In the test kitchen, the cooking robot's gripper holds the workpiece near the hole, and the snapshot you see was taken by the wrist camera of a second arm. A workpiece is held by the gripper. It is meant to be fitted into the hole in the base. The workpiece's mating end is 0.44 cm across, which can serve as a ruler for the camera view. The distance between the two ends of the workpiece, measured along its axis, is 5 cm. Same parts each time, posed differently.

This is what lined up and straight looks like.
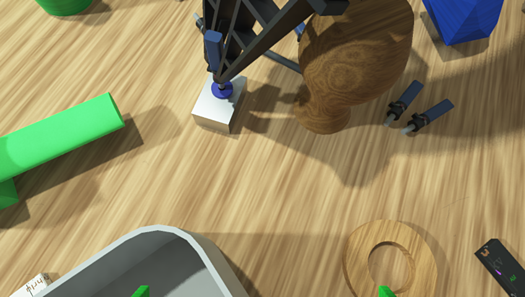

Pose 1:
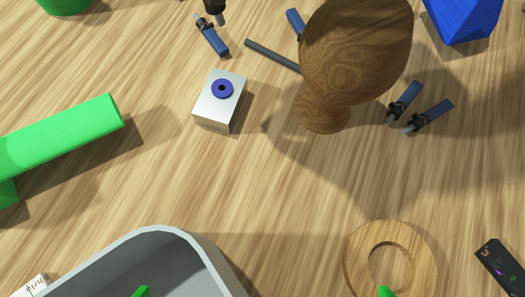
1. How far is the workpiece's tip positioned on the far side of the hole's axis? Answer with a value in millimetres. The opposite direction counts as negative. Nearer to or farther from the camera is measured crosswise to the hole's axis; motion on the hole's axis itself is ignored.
-2.7
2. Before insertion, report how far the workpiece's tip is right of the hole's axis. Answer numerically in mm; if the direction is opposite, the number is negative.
5.6
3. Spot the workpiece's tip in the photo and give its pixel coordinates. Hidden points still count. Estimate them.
[221, 23]
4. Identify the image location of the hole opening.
[222, 87]
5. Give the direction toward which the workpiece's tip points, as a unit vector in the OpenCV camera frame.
[0.12, 0.31, 0.94]

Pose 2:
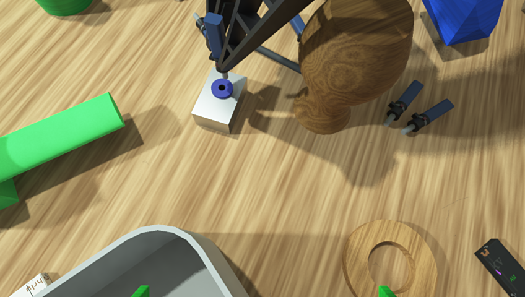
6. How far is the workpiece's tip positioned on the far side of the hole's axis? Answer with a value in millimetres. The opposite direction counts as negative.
1.5
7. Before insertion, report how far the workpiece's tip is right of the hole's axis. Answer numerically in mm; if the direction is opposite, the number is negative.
3.7
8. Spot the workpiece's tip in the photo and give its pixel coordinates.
[225, 76]
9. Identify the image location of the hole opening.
[222, 87]
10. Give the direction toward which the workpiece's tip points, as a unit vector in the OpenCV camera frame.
[0.00, 0.38, 0.93]

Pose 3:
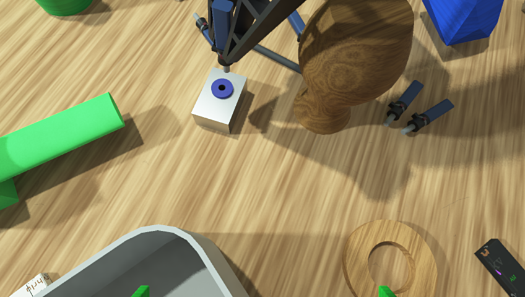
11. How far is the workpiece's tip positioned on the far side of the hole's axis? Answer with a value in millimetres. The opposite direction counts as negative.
-3.7
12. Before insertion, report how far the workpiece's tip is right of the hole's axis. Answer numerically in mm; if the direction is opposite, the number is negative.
5.0
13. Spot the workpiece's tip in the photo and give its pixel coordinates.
[226, 70]
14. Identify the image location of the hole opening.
[222, 87]
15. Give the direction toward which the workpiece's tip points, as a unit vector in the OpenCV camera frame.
[-0.09, 0.36, 0.93]

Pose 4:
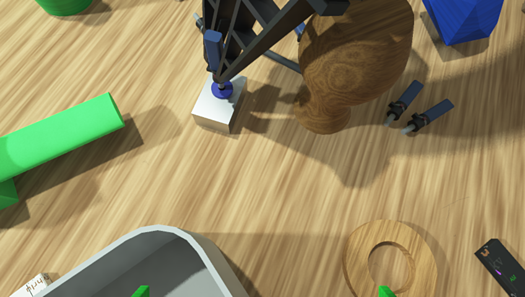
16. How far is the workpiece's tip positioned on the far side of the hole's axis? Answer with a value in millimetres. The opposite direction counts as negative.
-0.1
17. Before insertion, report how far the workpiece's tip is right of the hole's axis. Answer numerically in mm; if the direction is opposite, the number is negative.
-0.2
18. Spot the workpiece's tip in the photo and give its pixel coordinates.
[221, 86]
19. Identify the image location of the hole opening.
[222, 87]
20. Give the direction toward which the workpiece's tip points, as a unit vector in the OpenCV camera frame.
[-0.05, 0.34, 0.94]

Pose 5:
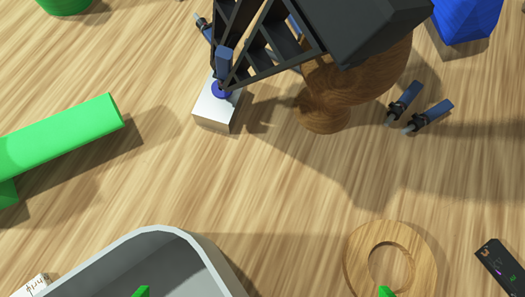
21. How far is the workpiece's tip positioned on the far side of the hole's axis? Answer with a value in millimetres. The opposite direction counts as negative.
-2.0
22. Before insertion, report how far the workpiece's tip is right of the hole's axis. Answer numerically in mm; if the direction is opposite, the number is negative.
2.1
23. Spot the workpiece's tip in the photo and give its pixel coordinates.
[225, 89]
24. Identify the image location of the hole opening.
[222, 87]
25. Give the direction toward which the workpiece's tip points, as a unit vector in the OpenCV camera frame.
[-0.13, 0.19, 0.97]

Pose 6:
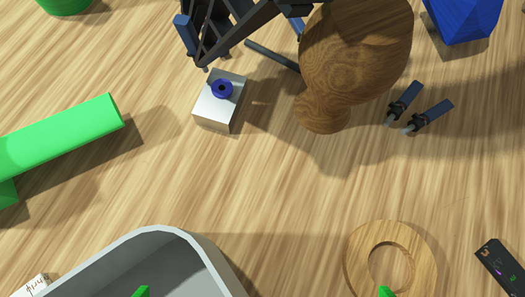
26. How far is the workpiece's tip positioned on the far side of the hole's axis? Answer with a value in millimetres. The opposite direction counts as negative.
16.8
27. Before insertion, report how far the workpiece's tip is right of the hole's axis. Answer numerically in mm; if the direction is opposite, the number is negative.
-8.9
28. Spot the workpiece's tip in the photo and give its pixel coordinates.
[206, 70]
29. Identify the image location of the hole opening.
[222, 87]
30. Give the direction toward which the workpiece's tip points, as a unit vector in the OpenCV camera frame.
[0.09, 0.32, 0.94]

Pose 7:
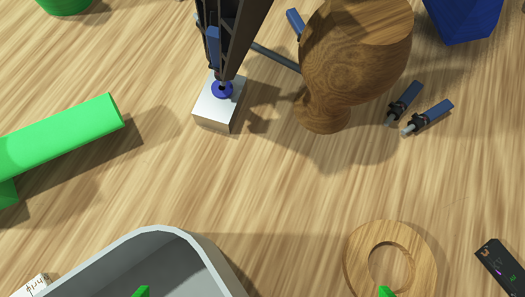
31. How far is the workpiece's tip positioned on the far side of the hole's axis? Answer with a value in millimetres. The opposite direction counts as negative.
0.5
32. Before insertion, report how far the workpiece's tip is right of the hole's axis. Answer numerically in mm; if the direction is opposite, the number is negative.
1.4
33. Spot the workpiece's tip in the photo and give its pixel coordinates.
[223, 83]
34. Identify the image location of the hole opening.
[222, 87]
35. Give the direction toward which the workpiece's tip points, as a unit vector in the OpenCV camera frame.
[-0.05, 0.35, 0.94]
